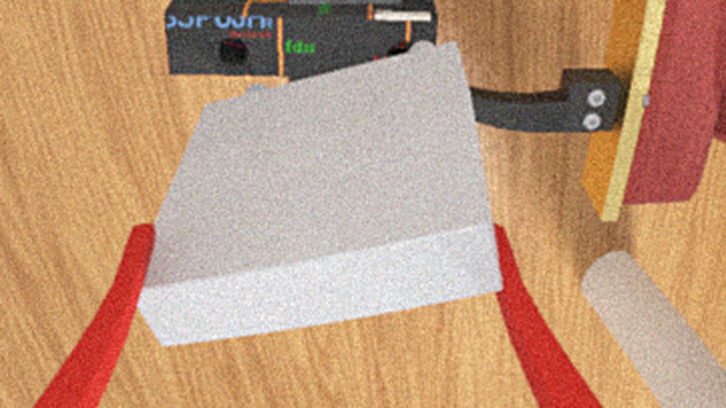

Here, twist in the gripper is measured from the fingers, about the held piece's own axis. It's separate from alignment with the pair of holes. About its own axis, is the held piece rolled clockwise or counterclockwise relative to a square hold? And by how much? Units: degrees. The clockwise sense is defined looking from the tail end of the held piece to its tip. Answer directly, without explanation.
counterclockwise, 18 degrees

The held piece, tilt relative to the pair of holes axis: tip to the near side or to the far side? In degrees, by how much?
near side, 1 degree

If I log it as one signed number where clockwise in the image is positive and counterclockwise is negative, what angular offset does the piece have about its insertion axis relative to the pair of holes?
-18°

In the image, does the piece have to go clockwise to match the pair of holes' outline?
Yes.

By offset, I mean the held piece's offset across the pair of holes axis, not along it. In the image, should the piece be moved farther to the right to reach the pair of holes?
No

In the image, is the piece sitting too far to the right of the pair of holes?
Yes

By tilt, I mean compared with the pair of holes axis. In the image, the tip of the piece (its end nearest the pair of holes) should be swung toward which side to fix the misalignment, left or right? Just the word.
left

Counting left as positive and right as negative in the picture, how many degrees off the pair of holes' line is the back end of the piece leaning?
2°

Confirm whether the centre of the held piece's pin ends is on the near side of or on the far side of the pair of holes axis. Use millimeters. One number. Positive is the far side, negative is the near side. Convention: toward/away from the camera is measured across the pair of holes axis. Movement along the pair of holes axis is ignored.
3.2

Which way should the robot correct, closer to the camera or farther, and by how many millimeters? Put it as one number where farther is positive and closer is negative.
-3.2 mm

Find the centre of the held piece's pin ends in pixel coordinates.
(339, 74)

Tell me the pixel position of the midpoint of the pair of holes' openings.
(317, 53)

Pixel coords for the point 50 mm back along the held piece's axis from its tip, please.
(323, 186)

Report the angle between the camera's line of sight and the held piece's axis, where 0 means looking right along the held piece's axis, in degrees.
28 degrees

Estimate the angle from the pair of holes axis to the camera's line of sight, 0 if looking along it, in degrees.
25 degrees

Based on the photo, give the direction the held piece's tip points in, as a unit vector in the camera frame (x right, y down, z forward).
[0.09, -0.48, 0.87]

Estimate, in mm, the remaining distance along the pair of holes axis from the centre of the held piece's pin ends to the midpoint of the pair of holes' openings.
5.6 mm

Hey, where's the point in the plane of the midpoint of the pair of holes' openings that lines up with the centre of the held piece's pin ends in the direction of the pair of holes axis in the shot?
(339, 65)

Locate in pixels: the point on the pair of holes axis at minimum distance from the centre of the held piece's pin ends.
(316, 61)
